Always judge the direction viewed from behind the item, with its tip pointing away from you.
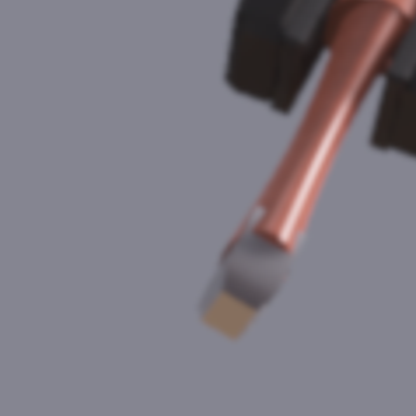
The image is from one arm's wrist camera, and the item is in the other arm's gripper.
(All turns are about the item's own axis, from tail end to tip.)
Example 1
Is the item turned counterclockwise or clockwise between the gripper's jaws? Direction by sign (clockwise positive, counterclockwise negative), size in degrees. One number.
-16
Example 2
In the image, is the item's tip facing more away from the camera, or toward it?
toward
